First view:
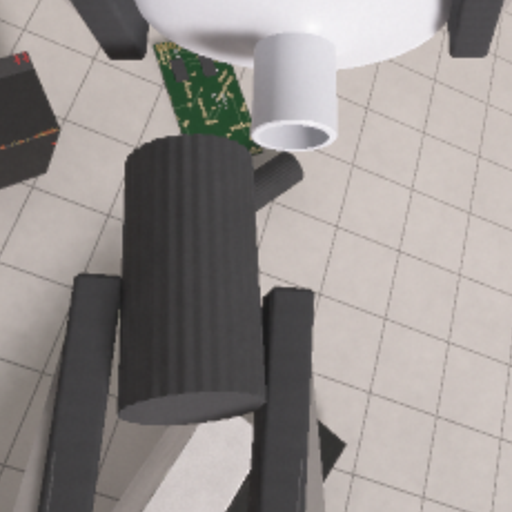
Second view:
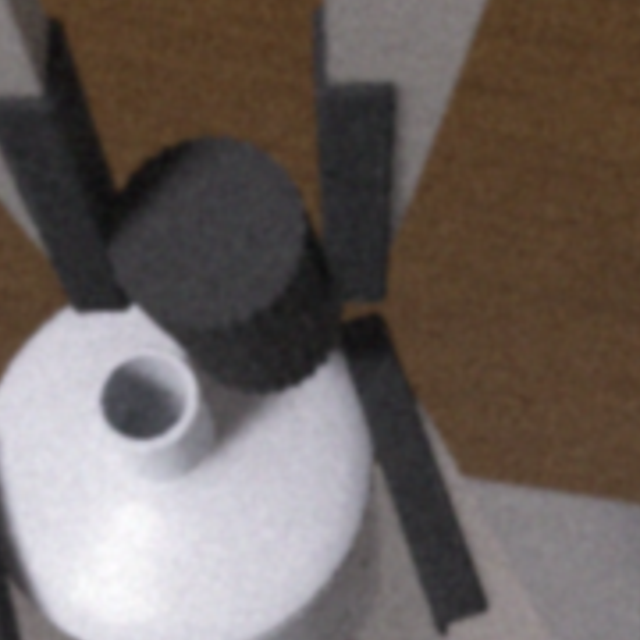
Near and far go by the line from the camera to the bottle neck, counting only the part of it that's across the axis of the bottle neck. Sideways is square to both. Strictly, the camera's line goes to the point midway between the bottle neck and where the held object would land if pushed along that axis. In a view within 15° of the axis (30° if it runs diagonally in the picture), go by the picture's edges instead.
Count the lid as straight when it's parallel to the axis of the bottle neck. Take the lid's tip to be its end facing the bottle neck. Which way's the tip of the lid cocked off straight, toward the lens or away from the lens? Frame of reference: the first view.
Away
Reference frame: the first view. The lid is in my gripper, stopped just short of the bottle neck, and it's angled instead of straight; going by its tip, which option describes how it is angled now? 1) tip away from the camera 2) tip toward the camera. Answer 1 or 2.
1
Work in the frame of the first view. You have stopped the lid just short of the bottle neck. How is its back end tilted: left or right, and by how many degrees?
Right, 4.9°
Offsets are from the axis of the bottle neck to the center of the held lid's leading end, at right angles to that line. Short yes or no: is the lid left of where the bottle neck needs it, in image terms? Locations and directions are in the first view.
Yes
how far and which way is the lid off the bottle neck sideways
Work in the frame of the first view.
12.6 mm left
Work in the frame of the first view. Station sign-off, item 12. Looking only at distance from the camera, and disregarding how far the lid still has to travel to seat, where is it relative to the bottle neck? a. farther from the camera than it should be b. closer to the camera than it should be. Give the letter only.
a
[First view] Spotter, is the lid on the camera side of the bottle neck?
No
